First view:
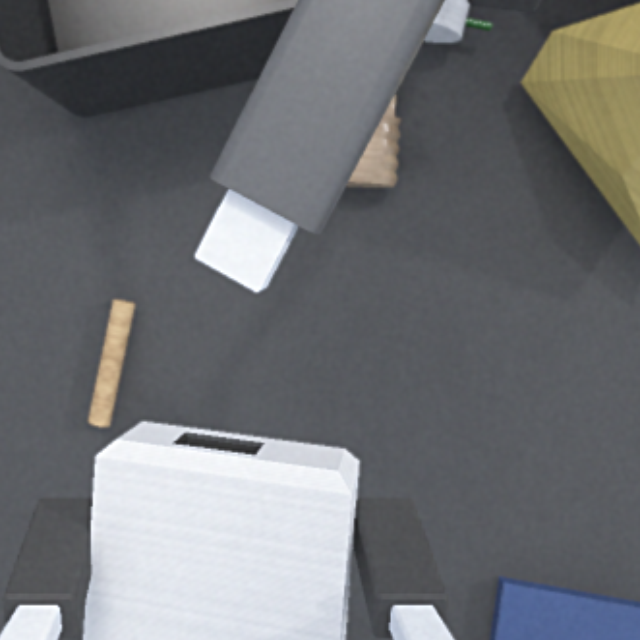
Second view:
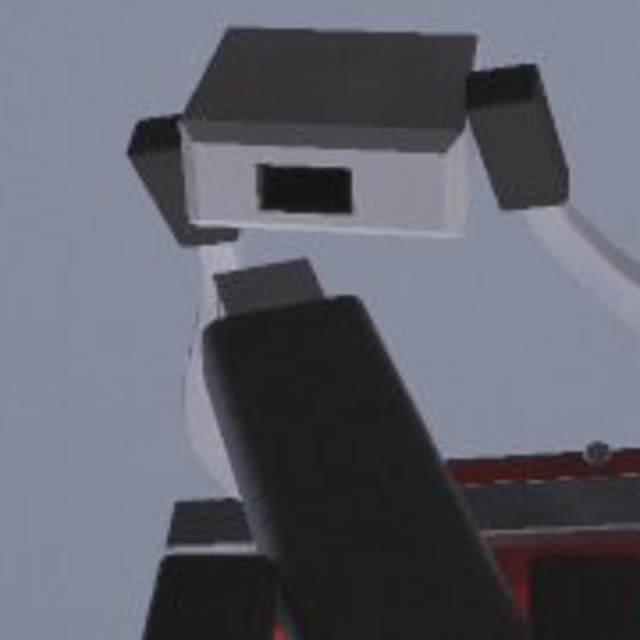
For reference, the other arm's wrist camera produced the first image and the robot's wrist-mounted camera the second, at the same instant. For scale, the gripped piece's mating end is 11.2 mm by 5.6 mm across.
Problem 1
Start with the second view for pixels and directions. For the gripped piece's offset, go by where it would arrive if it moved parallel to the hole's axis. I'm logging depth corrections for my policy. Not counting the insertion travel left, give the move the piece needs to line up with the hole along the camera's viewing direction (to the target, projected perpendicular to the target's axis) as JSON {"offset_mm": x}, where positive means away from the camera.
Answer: {"offset_mm": 1.8}
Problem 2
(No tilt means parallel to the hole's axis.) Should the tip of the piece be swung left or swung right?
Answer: It should be swung right.
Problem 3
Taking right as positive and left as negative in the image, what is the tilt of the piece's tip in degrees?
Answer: -22.9°
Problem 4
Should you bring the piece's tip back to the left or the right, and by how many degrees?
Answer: The right, 22.9°
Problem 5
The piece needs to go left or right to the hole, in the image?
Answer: Right
